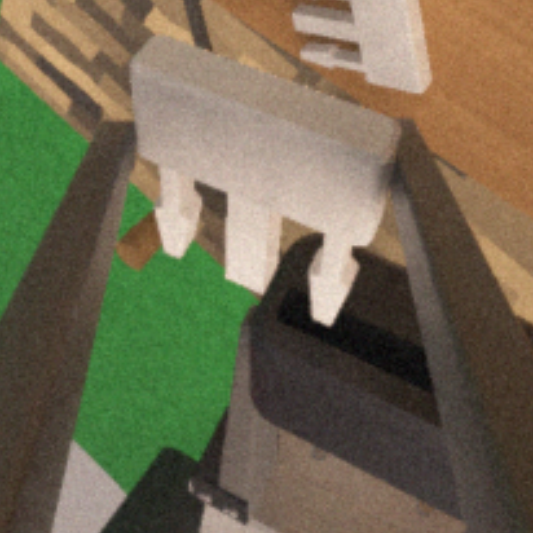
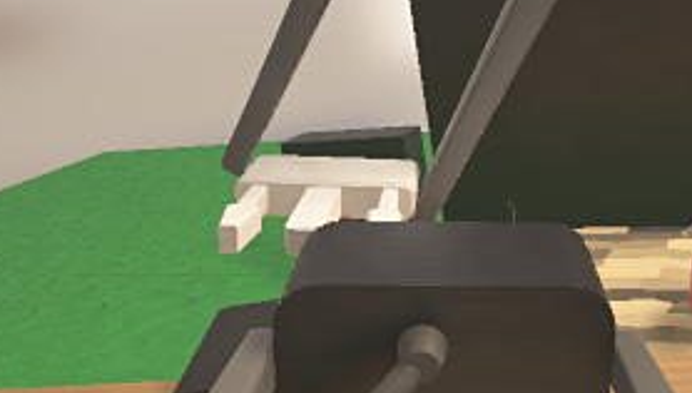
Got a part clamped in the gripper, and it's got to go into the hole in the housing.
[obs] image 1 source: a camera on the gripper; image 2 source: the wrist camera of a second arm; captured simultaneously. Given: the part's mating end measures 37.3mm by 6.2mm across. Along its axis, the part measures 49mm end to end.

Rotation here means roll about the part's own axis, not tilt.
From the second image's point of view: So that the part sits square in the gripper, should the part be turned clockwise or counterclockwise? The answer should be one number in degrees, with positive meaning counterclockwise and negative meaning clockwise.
-25
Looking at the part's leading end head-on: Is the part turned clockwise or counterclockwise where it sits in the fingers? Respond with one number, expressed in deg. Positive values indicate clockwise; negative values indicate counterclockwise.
-25
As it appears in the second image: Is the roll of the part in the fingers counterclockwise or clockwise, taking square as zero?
Counterclockwise
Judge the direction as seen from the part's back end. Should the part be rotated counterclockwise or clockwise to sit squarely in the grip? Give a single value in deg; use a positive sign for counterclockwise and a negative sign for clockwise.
25
